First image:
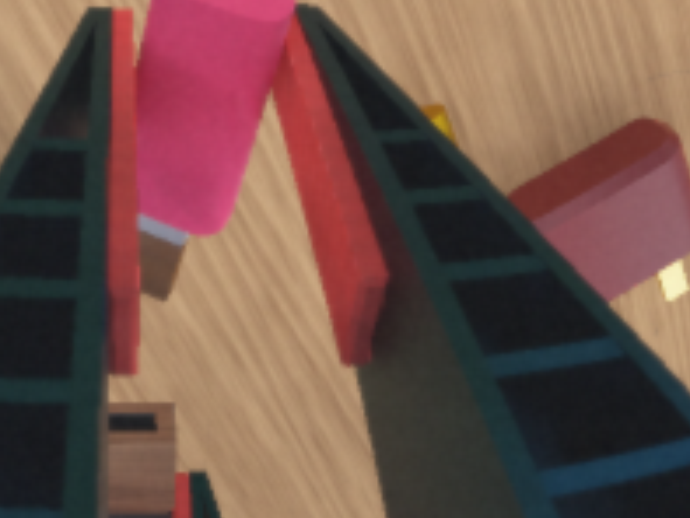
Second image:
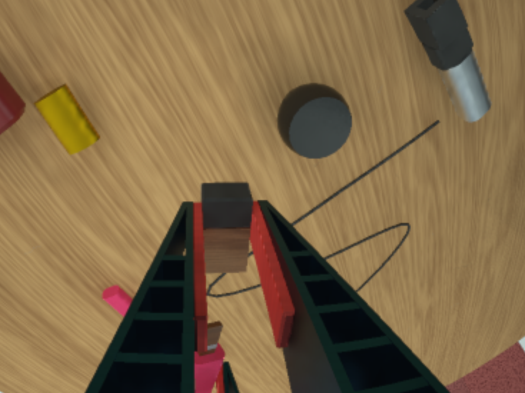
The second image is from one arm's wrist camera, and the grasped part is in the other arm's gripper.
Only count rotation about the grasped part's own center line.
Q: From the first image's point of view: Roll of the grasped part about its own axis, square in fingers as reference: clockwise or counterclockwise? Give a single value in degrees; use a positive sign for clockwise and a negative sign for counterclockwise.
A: 24

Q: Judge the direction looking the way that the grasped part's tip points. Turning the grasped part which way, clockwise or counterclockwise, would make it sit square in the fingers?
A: Counterclockwise

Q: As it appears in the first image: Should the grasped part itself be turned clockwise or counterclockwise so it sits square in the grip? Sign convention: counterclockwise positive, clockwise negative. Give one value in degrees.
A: 24

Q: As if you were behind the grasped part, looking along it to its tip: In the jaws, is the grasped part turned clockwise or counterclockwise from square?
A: Clockwise
